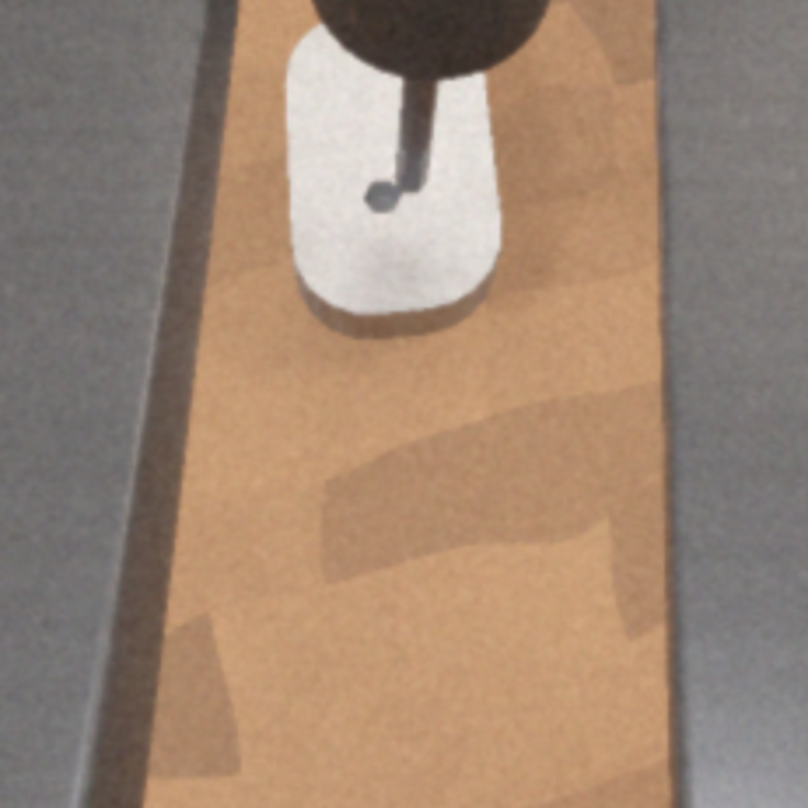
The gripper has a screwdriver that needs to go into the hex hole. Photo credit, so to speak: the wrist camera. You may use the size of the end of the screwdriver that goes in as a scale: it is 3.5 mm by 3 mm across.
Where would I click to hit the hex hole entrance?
(382, 196)

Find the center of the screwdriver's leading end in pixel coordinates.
(410, 181)

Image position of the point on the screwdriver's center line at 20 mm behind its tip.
(419, 89)

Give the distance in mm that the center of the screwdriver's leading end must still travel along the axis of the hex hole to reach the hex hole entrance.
7.5 mm

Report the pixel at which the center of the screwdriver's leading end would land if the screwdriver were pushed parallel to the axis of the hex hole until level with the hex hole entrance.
(409, 211)

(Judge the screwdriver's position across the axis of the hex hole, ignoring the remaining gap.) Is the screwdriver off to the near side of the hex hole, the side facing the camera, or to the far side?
near
